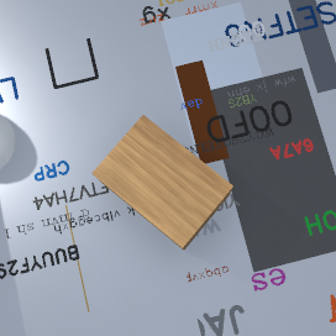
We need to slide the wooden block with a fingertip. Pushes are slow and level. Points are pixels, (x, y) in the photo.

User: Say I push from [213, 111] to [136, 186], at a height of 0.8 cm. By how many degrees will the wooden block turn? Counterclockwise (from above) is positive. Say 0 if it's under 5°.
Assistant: 40
